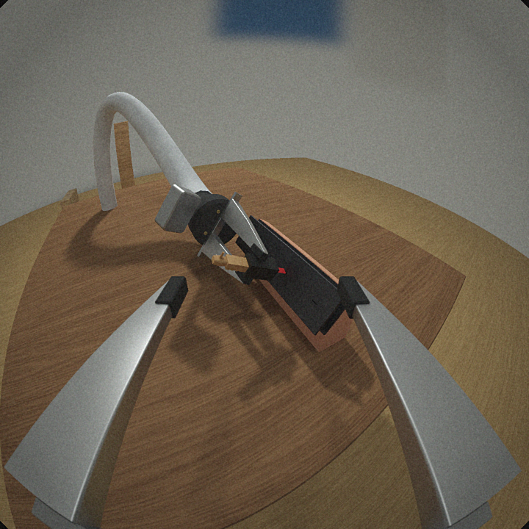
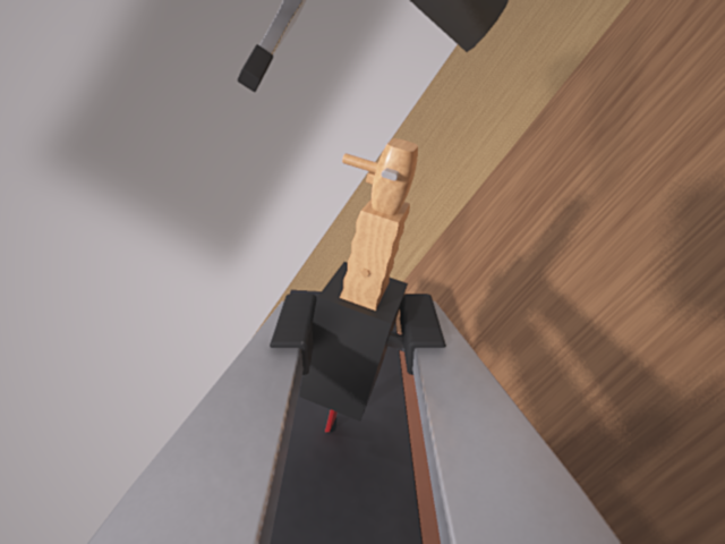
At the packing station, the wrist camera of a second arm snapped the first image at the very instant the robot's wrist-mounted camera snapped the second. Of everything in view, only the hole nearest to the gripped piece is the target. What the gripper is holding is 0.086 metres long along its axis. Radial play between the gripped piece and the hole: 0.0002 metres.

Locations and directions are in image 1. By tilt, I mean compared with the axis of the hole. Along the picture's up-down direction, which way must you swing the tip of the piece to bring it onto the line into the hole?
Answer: Downward
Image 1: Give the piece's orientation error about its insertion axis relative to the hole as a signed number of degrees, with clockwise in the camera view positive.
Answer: 17°
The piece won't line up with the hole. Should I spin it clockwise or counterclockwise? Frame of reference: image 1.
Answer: Spin it 17° counterclockwise.
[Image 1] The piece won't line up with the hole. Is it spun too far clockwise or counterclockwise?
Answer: It's spun 17° too far clockwise.
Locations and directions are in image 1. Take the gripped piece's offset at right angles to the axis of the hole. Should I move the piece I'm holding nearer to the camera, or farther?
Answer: I should move it nearer.
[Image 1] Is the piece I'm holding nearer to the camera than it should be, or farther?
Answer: It's farther than it should be.
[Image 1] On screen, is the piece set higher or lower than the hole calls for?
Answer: higher
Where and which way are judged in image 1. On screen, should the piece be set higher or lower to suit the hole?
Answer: lower
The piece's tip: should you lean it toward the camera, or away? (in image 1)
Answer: away
